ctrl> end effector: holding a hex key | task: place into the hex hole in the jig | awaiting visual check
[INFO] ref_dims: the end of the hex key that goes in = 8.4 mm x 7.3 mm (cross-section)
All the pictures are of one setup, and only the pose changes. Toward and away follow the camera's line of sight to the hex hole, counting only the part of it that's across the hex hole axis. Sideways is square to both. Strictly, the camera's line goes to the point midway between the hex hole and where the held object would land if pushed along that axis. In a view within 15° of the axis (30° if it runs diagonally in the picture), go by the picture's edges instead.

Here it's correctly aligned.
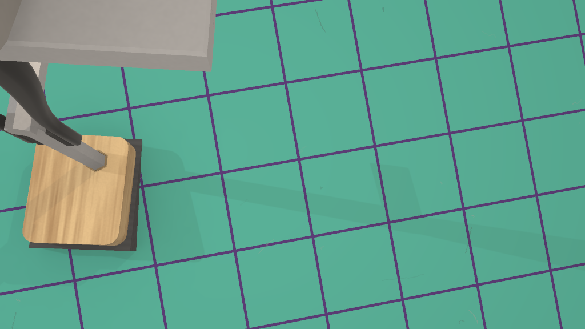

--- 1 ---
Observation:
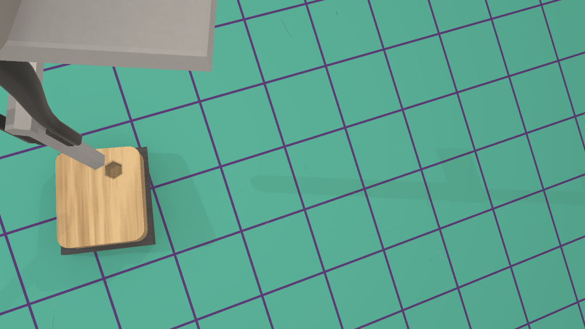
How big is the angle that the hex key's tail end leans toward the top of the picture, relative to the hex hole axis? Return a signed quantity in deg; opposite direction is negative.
0
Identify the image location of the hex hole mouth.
(113, 169)
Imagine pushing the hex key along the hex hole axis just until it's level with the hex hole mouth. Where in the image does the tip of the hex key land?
(111, 172)

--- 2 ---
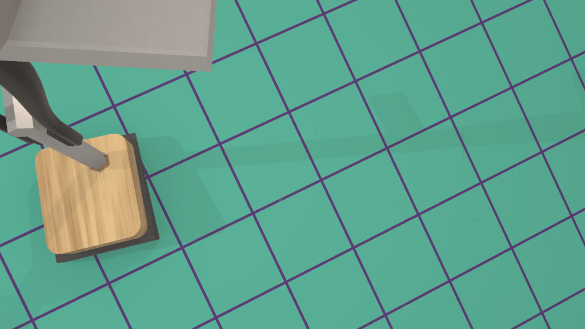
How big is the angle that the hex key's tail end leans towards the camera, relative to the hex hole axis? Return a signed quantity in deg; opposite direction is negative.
0
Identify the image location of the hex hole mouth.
(98, 161)
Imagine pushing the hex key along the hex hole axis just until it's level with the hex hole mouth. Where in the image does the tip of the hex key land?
(98, 161)

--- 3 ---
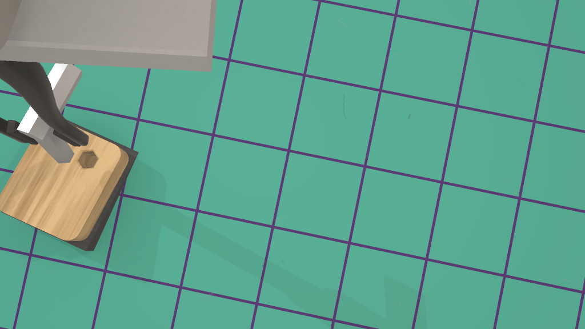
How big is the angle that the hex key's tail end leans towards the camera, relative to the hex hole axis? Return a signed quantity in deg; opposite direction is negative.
17
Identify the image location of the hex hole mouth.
(87, 159)
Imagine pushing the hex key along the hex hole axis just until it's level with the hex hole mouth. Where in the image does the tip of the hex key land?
(73, 159)

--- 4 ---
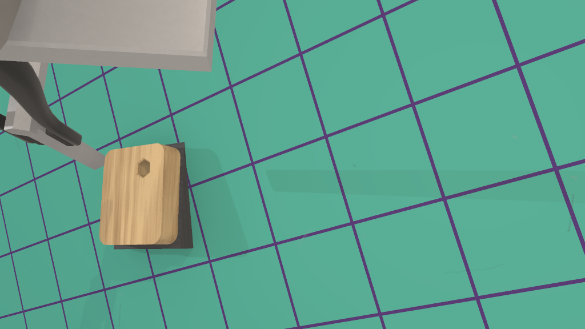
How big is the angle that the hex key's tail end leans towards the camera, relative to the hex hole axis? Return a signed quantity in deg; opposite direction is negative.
29
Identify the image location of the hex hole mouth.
(142, 168)
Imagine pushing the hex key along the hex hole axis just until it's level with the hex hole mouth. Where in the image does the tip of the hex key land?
(136, 168)

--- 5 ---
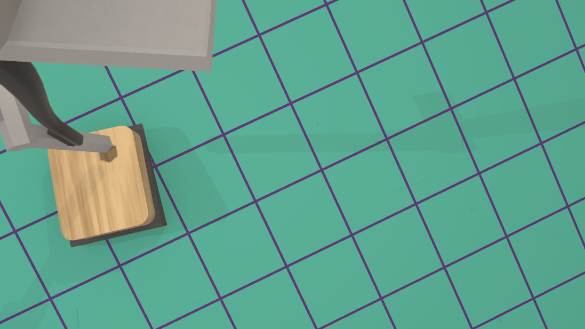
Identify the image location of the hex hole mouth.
(107, 152)
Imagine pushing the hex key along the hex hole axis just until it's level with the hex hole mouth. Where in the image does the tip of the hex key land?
(113, 148)

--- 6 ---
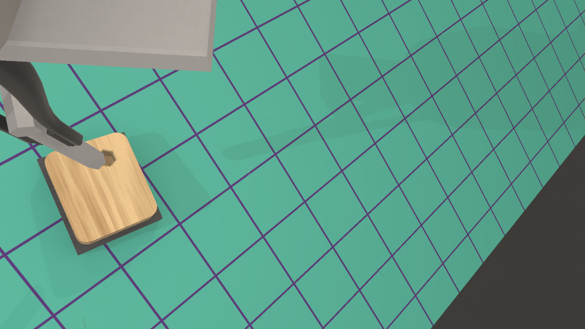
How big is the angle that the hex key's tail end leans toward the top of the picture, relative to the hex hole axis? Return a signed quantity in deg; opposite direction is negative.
-5
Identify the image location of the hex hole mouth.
(106, 157)
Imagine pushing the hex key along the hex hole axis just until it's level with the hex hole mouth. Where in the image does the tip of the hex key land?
(95, 176)

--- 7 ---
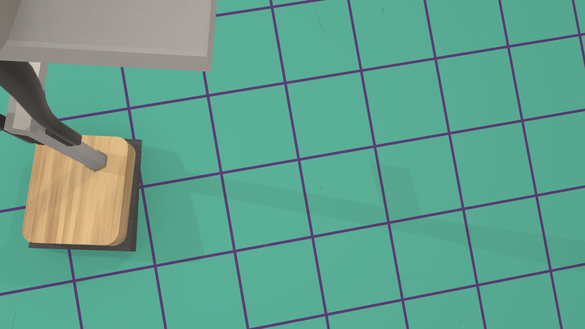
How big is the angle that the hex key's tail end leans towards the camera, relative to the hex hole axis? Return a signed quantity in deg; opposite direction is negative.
0
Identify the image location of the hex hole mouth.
(96, 160)
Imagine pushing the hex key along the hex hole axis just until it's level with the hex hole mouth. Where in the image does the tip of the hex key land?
(96, 161)
